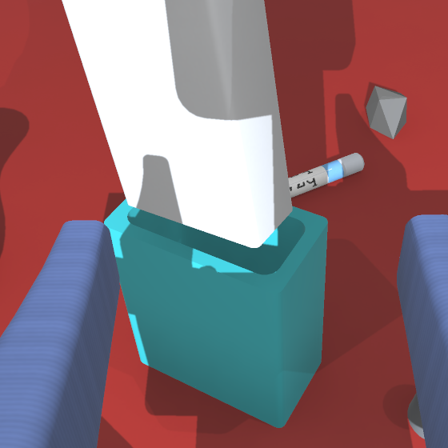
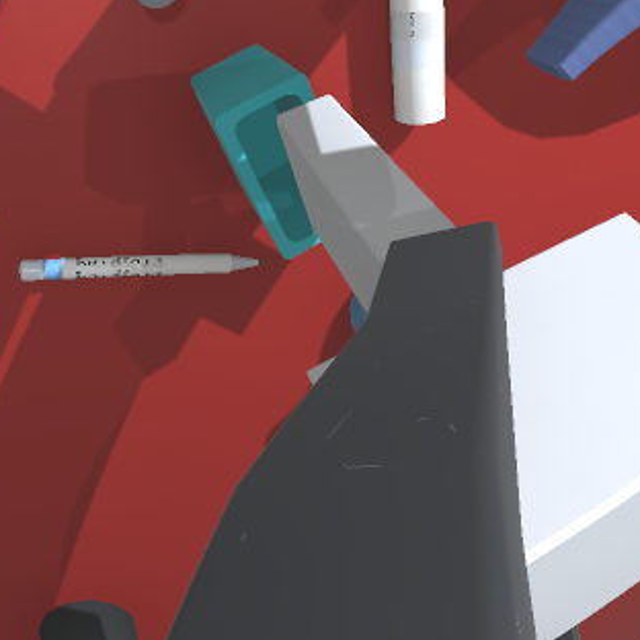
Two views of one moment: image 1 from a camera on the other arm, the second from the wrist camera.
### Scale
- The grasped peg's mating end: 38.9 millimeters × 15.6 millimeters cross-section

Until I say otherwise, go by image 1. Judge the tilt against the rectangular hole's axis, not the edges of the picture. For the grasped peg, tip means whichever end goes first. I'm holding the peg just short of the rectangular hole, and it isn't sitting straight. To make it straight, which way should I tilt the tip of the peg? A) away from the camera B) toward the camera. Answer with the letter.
A

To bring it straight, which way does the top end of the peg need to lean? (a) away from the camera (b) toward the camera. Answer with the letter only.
b

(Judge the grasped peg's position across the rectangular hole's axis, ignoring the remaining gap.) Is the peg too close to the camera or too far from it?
Too close

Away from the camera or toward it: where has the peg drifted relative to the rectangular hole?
Toward it

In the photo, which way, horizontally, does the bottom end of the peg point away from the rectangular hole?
Right

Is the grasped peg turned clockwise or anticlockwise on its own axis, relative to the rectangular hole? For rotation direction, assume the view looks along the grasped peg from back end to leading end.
Clockwise

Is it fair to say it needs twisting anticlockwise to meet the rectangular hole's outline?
Yes

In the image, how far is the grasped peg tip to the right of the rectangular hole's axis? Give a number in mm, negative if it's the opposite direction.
-1.4

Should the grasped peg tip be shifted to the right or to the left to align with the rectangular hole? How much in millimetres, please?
1.4 mm right
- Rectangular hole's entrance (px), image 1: (214,221)
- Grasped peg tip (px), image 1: (207,205)
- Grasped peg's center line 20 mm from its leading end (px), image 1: (190,133)
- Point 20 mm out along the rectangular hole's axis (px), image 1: (207,160)
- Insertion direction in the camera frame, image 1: [0.05, 0.70, 0.71]
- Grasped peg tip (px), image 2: (321,165)
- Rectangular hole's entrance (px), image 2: (293,171)
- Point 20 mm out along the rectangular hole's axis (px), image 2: (313,195)
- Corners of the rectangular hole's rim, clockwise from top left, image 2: (230,124), (297,89), (349,213), (291,246)
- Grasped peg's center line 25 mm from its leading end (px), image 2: (354,210)
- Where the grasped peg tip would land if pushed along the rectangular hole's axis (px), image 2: (308,152)
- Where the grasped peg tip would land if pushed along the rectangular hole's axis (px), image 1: (211,241)

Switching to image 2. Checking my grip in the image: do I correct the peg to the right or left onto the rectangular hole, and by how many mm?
Left, 5.4 mm
